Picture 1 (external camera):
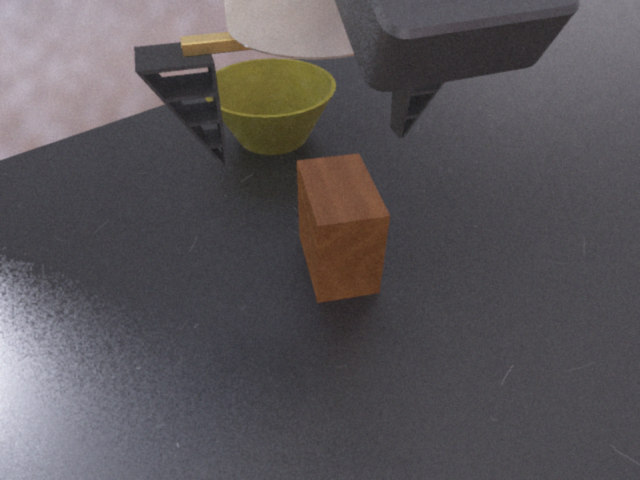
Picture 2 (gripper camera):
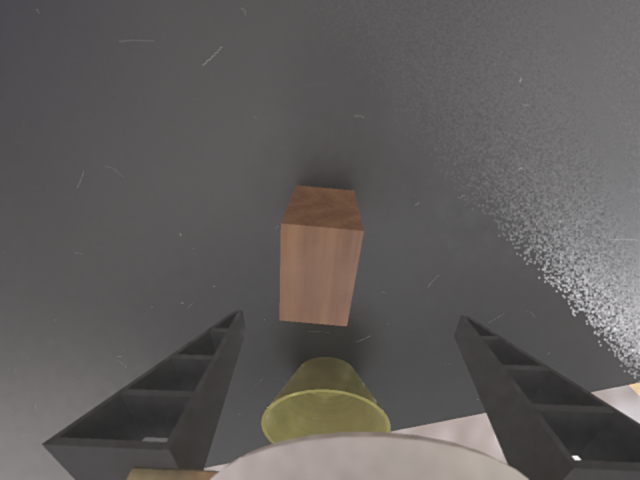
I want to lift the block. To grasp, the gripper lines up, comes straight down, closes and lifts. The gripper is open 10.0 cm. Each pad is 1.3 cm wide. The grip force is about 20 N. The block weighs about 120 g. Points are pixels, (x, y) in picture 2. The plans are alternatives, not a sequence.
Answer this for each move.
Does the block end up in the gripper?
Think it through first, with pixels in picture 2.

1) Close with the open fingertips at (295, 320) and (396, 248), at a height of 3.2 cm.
Way in: clear.
The fingers overlap it by 3.6 cm from their tips.
They meet a corner or a slope.
That's too steep for friction to hold.
Answer: No.

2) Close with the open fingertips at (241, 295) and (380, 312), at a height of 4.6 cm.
Way in: clear.
The fingers overlap it by 2.2 cm from their tips.
Width at the pads: 4.2 cm
Once gripped, the pads press on it head-on.
Weight: about 120 g
Center of mass: (319, 250), 3.4 cm horizontally from the middle of where it's gripped
The pads can hold that.
Answer: Yes.

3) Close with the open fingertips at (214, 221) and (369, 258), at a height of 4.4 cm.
Way in: clear.
The fingers overlap it by 2.4 cm from their tips.
Width at the pads: 4.5 cm
Once gripped, the pads press on it about 10° from head-on.
Weight: about 120 g
Center of mass: (319, 250), 0.9 cm horizontally from the middle of where it's gripped
The pads can hold that.
Answer: Yes.

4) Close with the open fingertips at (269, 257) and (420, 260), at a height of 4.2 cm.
Way in: clear.
The fingers overlap it by 2.6 cm from their tips.
Width at the pads: 4.2 cm
Once gripped, the pads press on it head-on.
Weight: about 120 g
Center of mass: (319, 250), 0.2 cm horizontally from the middle of where it's gripped
The pads can hold that.
Answer: Yes.

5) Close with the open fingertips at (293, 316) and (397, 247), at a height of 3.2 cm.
Way in: clear.
The fingers overlap it by 3.6 cm from their tips.
They meet a corner or a slope.
That's too steep for friction to hold.
Answer: No.

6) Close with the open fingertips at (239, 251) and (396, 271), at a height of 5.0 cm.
Way in: clear.
The fingers overlap it by 1.8 cm from their tips.
Width at the pads: 4.3 cm
Once gripped, the pads press on it head-on.
Weight: about 120 g
Center of mass: (319, 250), 0.1 cm horizontally from the middle of where it's gripped
The pads can hold that.
Answer: Yes.

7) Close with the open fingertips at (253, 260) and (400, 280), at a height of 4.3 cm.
Way in: clear.
The fingers overlap it by 2.5 cm from their tips.
Width at the pads: 4.3 cm
Once gripped, the pads press on it head-on.
Weight: about 120 g
Center of mass: (319, 250), 0.9 cm horizontally from the middle of where it's gripped
The pads can hold that.
Answer: Yes.
